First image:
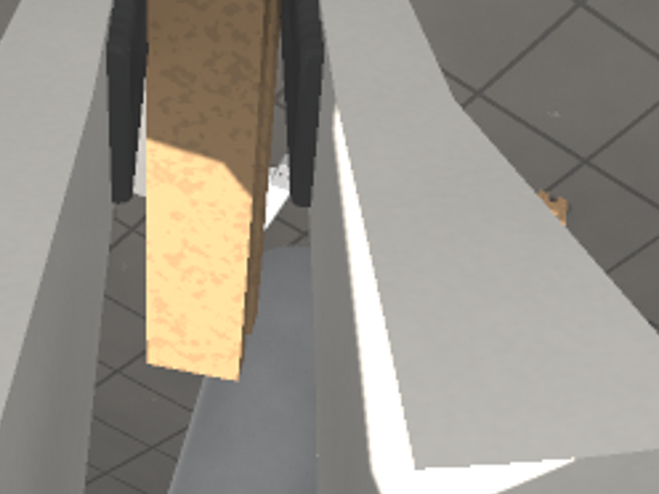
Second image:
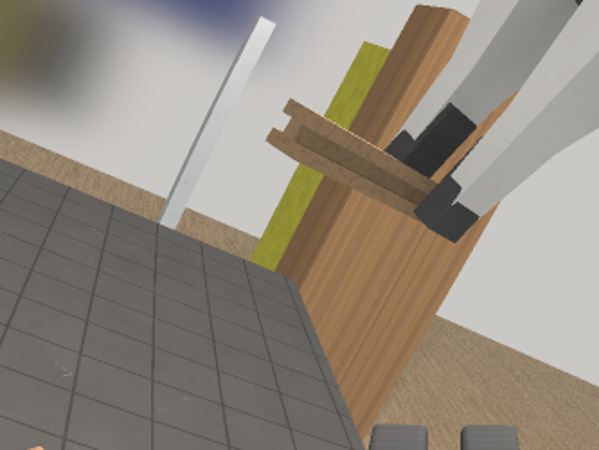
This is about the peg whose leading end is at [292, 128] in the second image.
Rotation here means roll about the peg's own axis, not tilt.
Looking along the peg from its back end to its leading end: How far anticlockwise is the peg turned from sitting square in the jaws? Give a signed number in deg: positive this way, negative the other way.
-12.1
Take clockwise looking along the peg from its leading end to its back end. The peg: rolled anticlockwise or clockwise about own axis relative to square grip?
Anticlockwise
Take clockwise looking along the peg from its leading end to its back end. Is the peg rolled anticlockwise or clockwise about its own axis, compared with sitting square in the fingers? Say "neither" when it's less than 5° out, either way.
Anticlockwise
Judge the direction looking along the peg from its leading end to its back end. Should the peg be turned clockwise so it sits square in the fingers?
Yes
